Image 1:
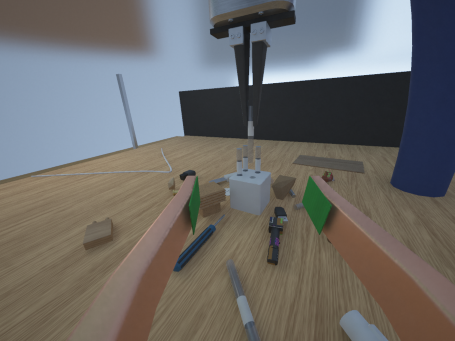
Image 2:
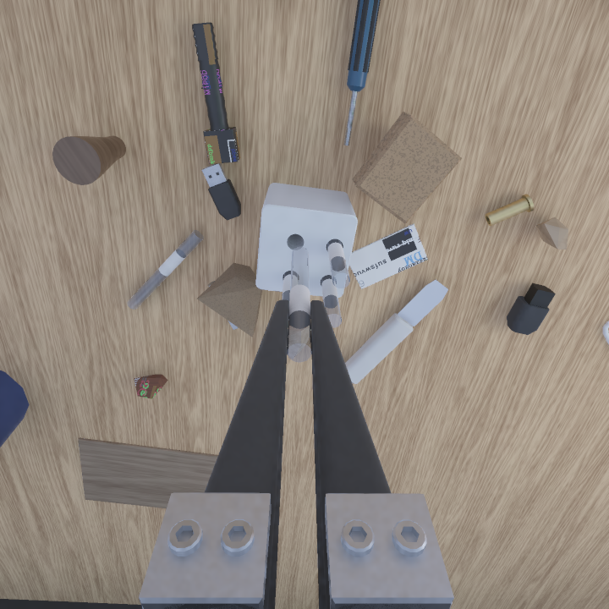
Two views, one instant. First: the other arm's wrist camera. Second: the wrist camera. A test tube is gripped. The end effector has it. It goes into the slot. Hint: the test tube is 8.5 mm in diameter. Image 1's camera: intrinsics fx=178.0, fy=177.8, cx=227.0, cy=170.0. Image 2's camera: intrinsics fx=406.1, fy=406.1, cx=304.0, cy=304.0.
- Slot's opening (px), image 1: [252, 177]
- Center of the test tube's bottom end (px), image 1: [250, 162]
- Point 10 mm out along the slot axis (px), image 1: [252, 171]
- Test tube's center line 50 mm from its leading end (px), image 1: [250, 128]
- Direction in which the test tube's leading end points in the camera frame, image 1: [0.02, 0.95, 0.31]
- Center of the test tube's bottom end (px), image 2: [300, 253]
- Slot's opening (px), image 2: [295, 242]
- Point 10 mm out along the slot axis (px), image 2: [295, 248]
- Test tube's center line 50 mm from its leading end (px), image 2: [299, 305]
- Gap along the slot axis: 26.0 mm
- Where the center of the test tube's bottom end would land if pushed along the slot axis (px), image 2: [300, 236]
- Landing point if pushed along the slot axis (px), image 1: [250, 178]
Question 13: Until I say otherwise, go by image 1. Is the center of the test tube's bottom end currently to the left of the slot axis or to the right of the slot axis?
Left
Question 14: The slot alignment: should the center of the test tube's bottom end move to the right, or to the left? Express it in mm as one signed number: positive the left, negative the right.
-3.7
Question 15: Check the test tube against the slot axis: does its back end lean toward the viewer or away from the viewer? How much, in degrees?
Away, 3°
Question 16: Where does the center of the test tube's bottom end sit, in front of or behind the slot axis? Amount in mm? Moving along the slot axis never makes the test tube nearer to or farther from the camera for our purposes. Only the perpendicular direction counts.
In front, 2.7 mm
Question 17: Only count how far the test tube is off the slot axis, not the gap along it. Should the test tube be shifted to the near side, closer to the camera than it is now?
No
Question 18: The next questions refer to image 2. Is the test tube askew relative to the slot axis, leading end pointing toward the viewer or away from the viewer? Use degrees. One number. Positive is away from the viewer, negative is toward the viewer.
-3
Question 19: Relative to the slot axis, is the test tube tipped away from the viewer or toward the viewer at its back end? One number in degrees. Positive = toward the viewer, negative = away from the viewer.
-3
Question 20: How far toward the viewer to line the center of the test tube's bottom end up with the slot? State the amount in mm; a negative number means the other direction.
-3.7
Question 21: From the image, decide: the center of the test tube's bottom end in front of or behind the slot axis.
In front
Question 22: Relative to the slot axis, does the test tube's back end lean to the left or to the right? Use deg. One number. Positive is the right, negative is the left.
0
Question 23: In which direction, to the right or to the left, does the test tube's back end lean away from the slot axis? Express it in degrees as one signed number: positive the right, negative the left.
0
